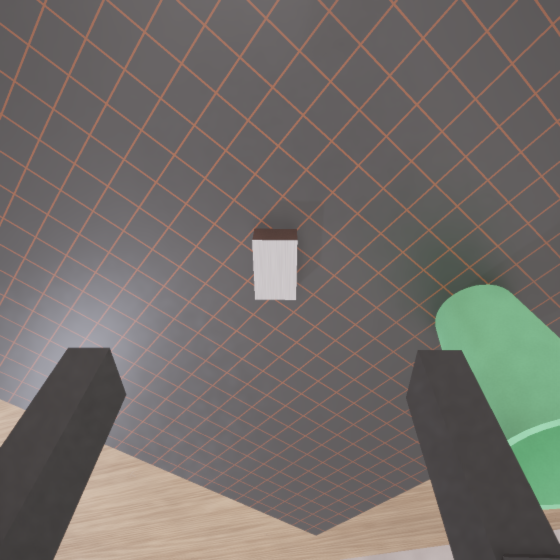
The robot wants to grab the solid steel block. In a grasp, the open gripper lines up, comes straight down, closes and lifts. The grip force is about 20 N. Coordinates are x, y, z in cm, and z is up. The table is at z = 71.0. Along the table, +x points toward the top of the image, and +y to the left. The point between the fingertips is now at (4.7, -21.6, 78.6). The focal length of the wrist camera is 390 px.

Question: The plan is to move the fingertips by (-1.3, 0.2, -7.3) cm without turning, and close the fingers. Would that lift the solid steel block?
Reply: Yes.

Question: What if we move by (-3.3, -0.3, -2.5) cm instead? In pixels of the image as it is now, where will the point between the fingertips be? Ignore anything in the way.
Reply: (275, 381)

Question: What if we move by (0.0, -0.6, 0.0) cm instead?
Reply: (281, 372)

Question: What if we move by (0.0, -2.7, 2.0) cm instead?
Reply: (350, 424)

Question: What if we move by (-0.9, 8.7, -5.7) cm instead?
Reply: (91, 291)
